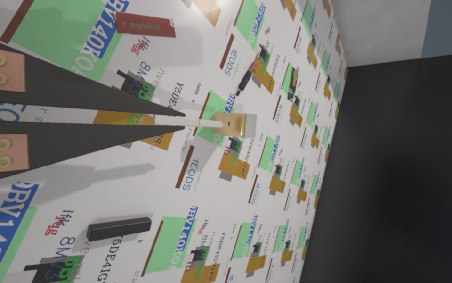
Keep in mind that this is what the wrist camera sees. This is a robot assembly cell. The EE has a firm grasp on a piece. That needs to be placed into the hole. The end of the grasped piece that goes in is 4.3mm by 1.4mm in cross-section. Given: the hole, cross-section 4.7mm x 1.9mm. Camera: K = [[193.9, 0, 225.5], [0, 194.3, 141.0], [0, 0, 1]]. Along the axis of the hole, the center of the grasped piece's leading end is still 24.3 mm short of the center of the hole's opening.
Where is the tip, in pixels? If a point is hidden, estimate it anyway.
(223, 124)

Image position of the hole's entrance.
(229, 123)

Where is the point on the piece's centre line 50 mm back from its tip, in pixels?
(185, 121)

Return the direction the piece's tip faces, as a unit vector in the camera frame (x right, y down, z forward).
[0.64, -0.02, 0.77]

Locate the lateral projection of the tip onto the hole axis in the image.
(214, 123)

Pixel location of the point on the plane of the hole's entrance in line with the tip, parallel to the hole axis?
(238, 125)

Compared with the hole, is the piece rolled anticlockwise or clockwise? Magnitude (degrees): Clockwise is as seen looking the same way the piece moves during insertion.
Can't tell exactly from this view: probably between 31 degrees clockwise and 56 degrees anticlockwise. I'd look again from closer, or from another side.

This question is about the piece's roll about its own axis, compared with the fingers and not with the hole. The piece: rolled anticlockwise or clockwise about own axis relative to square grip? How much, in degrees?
Can't tell exactly from this view: probably between 14 degrees clockwise and 73 degrees anticlockwise. I'd look again from closer, or from another side.

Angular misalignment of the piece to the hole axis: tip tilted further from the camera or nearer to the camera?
Further

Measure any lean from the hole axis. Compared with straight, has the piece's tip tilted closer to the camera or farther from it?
Farther from the camera.

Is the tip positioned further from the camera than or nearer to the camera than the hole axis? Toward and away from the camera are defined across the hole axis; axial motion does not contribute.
Nearer

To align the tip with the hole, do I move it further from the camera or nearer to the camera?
Further

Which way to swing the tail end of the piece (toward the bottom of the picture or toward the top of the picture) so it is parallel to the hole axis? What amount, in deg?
Down, 1 degree

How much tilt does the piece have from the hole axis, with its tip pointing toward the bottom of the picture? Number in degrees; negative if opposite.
+1

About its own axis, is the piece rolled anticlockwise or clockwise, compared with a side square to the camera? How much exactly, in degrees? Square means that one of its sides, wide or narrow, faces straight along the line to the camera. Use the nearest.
Can't tell exactly from this view: somewhere between 45 degrees clockwise and 42 degrees anticlockwise. I'd look again from closer, or from another side.
